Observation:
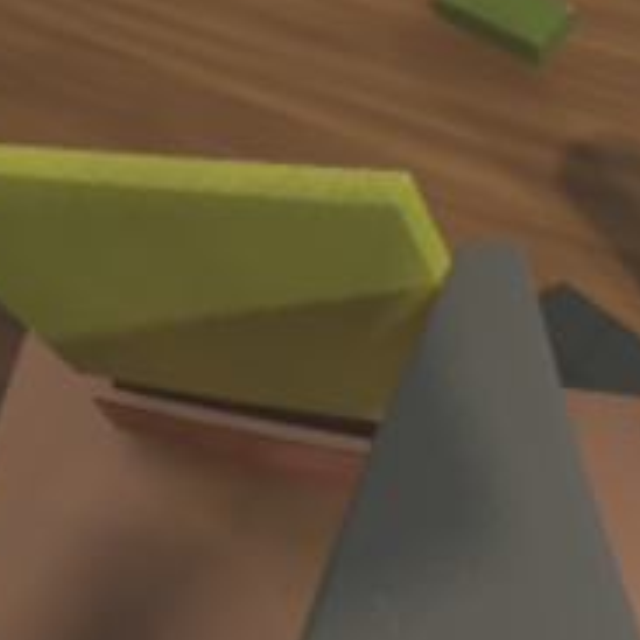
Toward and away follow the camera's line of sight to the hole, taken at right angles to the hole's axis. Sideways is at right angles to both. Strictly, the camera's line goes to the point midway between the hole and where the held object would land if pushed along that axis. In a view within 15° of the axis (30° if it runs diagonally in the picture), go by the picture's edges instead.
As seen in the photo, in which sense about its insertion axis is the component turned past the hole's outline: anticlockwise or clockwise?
clockwise

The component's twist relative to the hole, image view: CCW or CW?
CW

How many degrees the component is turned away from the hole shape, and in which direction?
2° clockwise

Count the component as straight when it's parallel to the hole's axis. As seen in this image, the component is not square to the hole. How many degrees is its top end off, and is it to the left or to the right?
9 degrees, to the left

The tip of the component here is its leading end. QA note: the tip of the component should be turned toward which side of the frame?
Left

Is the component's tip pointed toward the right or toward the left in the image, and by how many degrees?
Toward the right, 9°

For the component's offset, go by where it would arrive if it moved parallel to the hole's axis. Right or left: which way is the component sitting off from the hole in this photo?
left

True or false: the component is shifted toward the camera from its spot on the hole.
True
